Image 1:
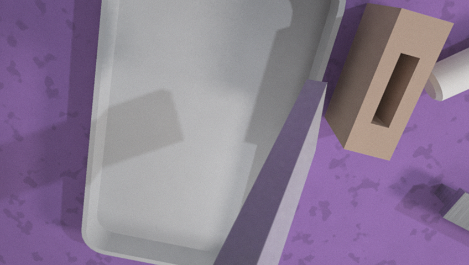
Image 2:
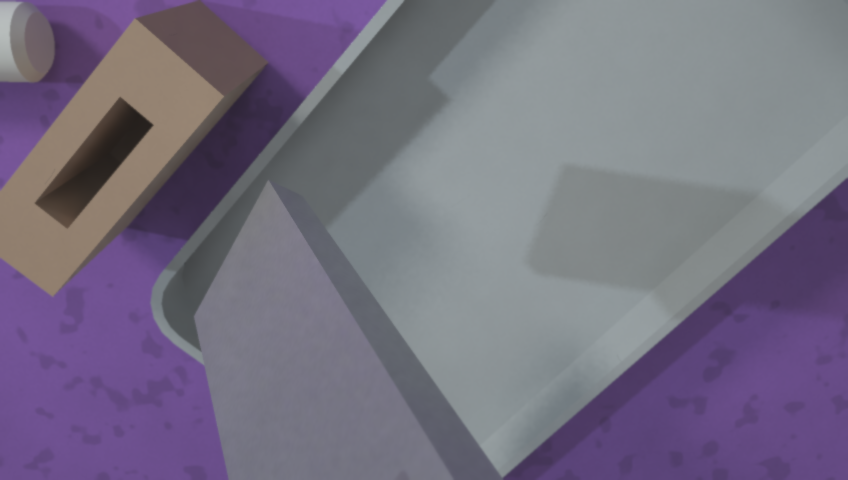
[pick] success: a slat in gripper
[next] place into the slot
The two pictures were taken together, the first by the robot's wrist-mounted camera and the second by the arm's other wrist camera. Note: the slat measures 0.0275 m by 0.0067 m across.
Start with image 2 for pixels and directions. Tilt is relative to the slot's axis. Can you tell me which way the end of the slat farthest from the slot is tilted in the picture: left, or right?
Right
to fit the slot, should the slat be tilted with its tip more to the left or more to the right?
right
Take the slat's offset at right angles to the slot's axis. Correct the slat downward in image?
No
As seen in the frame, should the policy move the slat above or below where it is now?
Above
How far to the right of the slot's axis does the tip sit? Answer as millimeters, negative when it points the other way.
31.7
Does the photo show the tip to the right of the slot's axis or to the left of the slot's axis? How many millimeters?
31.7 mm right
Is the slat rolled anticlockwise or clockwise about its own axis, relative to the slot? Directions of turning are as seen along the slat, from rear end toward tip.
Anticlockwise
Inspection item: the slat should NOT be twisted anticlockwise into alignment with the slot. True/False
True
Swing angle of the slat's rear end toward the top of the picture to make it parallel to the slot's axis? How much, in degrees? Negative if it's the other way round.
0
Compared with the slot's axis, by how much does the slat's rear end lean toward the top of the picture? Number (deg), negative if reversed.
0
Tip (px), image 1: (311,116)
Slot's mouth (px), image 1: (394,91)
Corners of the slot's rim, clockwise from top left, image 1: (400,52), (420,58), (388,128), (370,123)
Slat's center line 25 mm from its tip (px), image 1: (295,156)
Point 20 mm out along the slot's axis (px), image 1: (417,108)
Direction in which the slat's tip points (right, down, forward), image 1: [0.35, -0.50, 0.79]
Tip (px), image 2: (248,255)
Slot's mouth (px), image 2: (92,165)
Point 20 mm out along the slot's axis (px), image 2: (41,199)
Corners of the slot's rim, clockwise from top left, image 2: (120,96), (153,125), (67,229), (34,203)
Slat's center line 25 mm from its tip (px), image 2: (274,319)
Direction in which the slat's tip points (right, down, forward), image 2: [-0.35, -0.35, 0.87]
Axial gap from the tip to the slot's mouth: 15.2 mm
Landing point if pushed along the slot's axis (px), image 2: (266,225)
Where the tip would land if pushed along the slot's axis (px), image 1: (304,103)
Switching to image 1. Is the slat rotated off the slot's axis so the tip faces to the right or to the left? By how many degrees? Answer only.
19° right
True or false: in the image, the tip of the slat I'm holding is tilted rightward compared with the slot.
True
